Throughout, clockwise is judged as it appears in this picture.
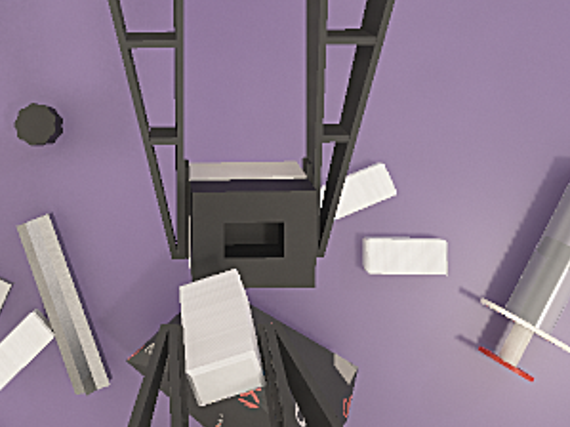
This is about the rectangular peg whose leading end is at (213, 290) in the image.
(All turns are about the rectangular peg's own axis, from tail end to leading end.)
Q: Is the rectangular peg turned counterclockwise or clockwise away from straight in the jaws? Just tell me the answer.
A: counterclockwise
